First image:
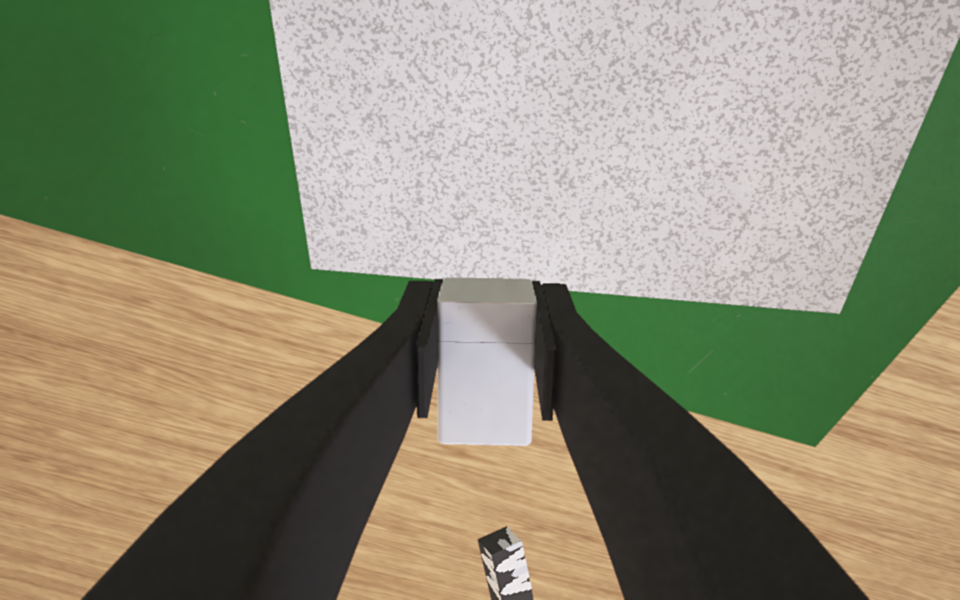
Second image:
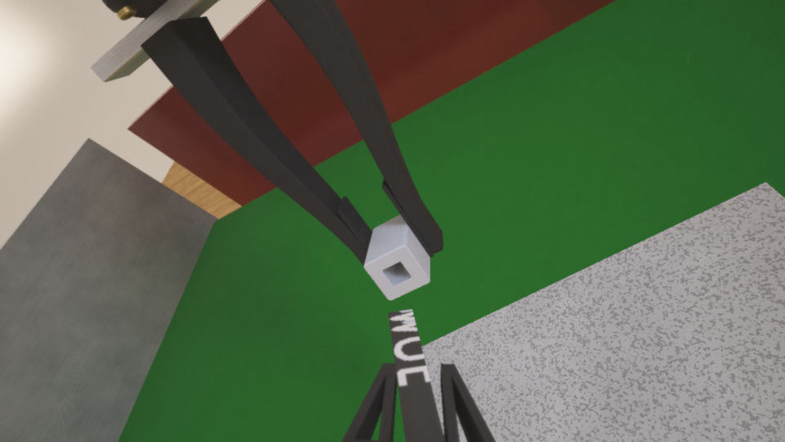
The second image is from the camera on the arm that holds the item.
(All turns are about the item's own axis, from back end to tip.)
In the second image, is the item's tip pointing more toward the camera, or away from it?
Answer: Away
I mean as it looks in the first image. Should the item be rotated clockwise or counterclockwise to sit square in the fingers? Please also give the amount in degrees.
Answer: Counterclockwise, 5.5 deg
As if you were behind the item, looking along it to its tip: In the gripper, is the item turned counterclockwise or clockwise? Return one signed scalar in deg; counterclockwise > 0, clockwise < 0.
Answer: +5.5
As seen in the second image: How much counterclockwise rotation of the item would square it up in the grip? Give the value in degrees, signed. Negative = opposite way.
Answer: -5.5
